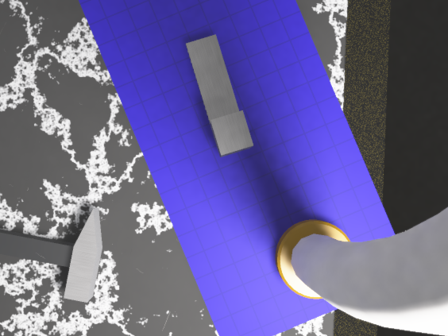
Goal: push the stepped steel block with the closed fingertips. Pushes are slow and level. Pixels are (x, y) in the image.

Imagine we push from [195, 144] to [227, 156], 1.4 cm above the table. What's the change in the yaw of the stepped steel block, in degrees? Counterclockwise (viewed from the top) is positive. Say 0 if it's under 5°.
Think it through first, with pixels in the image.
In the image, it goes mostly right.
The center of mass is at [223, 112].
The push's line passes below the center of mass.
Pushing right, below the center of mass, turns it counterclockwise.
Answer: 22
